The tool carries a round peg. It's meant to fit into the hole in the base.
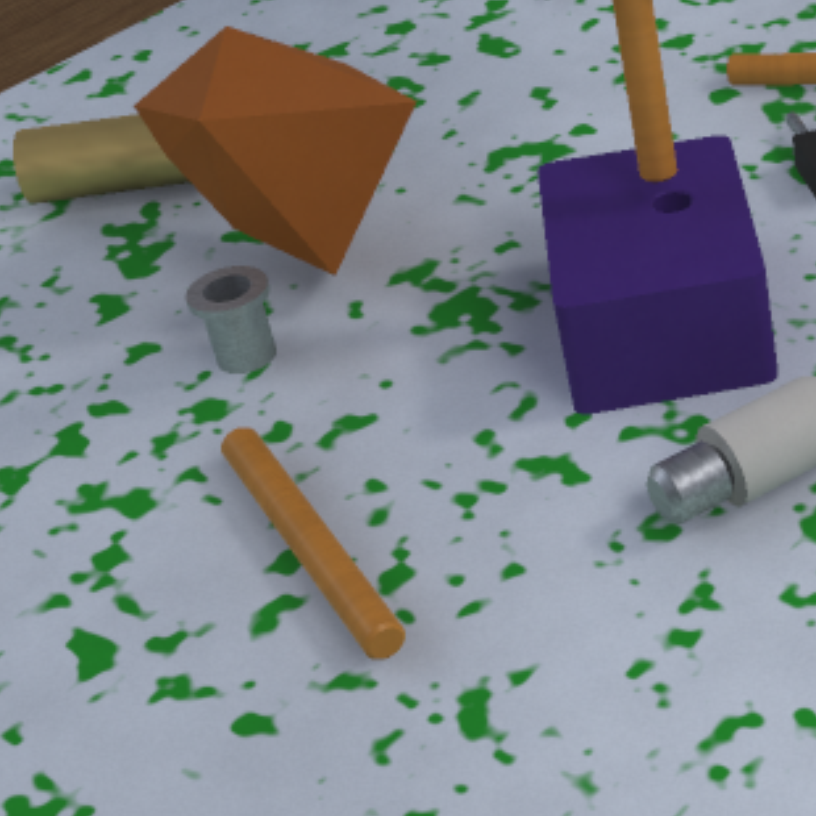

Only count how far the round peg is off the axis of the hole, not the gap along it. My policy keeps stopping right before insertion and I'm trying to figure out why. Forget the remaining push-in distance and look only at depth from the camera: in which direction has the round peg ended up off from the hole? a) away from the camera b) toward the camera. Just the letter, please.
a
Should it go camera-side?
Yes.
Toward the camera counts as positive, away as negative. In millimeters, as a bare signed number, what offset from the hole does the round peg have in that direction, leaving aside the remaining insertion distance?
-1.9
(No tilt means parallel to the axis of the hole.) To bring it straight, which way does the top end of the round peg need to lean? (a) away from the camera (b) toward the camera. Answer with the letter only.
b
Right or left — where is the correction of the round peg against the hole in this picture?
Right
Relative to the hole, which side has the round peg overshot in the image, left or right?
Left
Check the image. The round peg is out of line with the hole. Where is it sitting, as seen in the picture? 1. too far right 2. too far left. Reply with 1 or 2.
2
